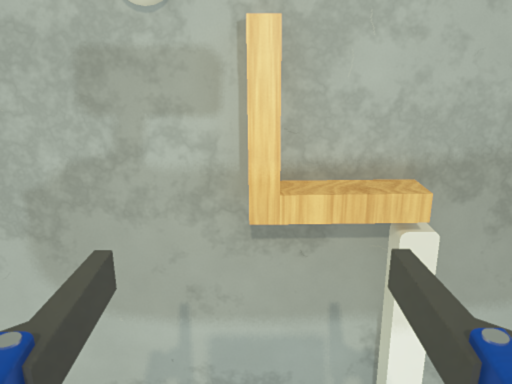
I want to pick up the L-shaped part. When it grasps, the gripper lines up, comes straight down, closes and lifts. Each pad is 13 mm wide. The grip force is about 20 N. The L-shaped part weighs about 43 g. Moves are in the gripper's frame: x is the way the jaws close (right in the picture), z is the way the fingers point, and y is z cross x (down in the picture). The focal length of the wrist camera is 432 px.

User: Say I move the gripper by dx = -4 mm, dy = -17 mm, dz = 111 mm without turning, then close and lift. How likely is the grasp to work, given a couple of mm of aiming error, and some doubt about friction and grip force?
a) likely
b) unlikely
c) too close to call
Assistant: a
